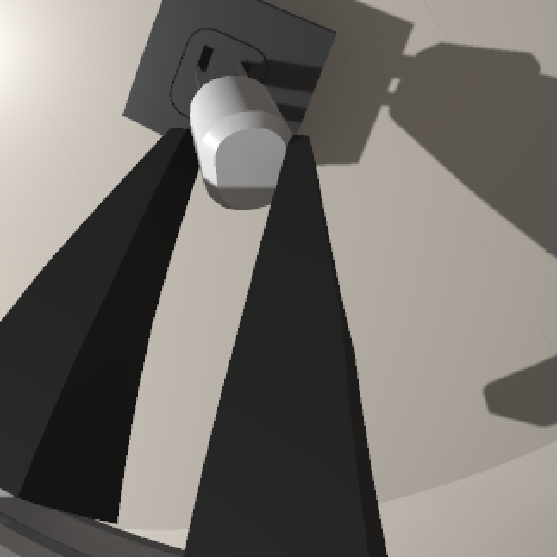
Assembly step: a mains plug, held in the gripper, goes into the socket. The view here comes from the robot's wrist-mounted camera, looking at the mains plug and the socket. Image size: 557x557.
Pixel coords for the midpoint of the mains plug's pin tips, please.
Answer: (219, 88)

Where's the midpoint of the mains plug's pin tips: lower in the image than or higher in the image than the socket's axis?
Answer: Lower

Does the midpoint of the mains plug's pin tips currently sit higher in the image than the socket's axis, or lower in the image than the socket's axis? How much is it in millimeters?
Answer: Lower, 1.4 mm

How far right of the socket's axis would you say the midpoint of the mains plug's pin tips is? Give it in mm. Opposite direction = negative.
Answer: 1.6

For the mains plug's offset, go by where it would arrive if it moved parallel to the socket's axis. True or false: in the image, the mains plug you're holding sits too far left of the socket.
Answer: False

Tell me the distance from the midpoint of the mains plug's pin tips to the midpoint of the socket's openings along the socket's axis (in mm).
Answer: 5.4 mm

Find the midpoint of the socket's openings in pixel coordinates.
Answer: (217, 81)

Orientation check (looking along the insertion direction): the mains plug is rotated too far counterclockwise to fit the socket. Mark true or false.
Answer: True

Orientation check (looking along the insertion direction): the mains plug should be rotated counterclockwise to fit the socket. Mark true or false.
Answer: False

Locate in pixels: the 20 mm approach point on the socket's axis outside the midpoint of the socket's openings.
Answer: (202, 91)

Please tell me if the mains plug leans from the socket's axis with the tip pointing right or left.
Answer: Left

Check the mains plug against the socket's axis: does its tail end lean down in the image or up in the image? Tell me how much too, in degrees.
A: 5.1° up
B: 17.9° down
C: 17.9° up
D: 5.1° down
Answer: B

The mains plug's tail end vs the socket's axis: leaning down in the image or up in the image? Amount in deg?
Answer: Down, 17.9°

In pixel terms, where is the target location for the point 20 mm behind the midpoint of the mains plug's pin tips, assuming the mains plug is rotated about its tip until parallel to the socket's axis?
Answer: (203, 99)

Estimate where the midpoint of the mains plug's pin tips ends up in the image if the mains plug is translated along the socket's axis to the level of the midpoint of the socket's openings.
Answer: (222, 86)

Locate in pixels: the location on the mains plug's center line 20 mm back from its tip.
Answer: (231, 121)
